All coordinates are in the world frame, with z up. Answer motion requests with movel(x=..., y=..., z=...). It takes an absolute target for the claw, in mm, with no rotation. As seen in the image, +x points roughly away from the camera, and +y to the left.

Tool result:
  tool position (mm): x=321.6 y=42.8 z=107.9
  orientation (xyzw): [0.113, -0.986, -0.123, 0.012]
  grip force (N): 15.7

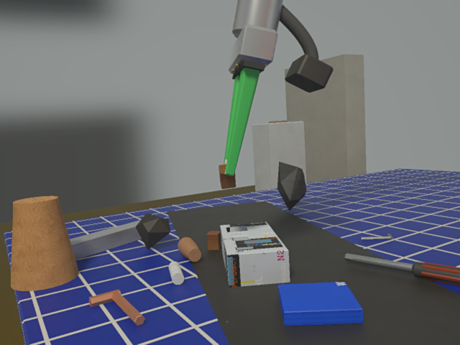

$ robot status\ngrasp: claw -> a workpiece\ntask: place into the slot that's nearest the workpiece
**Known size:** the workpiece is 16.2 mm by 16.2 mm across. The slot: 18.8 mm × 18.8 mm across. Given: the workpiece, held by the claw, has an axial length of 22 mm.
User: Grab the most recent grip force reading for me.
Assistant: 15.7 N
